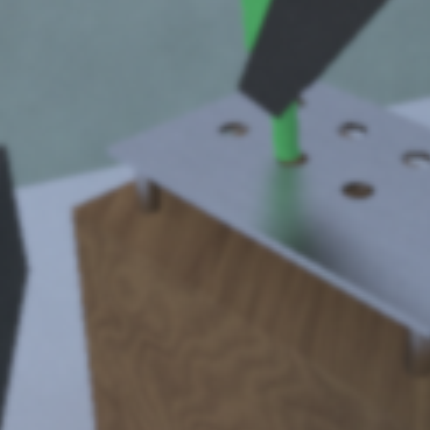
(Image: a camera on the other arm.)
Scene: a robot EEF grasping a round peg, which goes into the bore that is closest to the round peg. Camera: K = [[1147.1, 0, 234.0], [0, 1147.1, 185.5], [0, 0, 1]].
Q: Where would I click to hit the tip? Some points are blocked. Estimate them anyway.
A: (287, 155)

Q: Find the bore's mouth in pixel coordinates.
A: (292, 158)

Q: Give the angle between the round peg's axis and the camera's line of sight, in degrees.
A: 54

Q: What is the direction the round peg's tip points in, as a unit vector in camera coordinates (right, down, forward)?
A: [0.08, 0.80, 0.60]

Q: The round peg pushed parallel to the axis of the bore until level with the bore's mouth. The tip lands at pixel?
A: (287, 157)

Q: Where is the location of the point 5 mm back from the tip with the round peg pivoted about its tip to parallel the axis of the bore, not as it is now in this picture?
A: (287, 133)

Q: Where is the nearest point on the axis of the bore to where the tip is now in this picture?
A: (292, 156)

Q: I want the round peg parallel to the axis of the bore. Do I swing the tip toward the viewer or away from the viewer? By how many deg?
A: Unclear from this view: probably between 37 deg toward and 1 deg toward. A closer look or another angle would help.

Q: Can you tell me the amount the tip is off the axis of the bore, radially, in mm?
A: 1
